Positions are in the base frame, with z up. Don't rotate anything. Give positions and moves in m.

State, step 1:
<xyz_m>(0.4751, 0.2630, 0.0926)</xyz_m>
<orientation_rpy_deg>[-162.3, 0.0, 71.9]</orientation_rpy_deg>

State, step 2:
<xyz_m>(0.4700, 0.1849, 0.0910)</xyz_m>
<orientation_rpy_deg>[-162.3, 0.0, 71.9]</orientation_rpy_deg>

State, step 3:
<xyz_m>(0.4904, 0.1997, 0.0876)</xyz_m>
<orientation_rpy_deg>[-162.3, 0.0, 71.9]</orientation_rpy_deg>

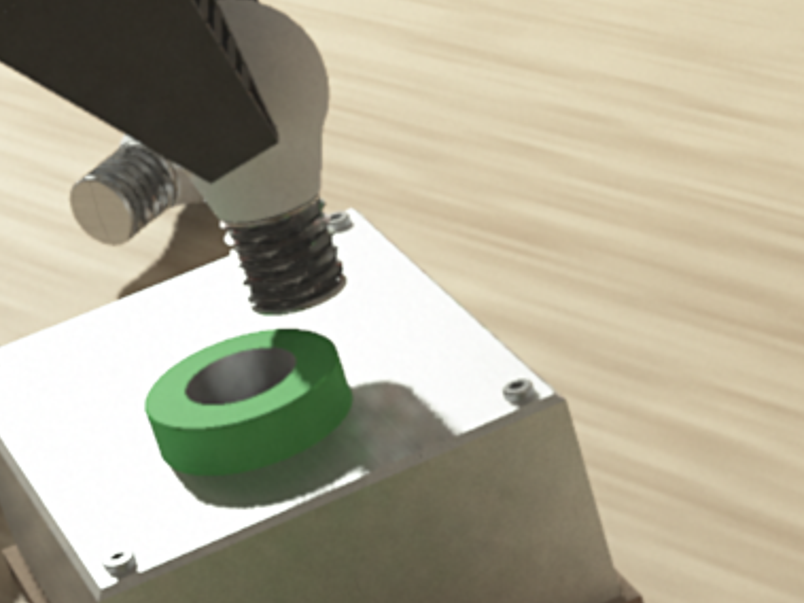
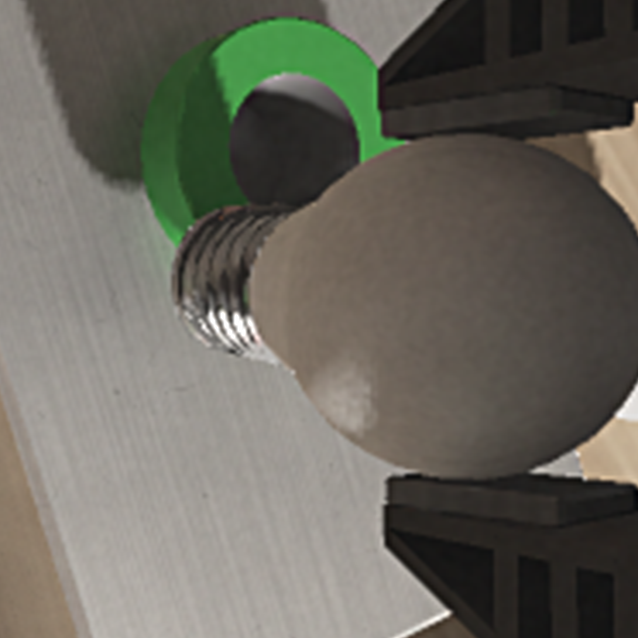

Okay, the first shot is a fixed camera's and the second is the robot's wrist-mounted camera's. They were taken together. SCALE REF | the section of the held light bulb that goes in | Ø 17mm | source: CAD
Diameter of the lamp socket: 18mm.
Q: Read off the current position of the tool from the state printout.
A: (0.4904, 0.1997, 0.0876)
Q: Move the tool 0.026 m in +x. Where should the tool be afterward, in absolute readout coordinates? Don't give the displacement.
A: (0.5164, 0.1997, 0.0876)
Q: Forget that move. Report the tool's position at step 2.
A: (0.4700, 0.1849, 0.0910)
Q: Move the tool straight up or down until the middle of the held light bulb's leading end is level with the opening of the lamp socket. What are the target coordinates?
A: (0.4904, 0.1997, 0.0839)
